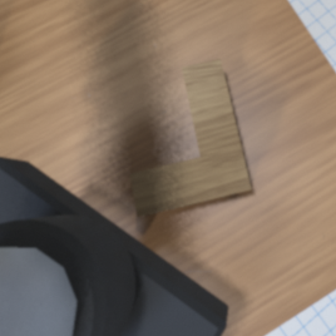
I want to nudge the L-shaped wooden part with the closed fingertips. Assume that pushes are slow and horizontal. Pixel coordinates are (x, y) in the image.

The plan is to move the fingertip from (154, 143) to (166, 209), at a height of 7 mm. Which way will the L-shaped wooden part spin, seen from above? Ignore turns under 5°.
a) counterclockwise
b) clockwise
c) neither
a
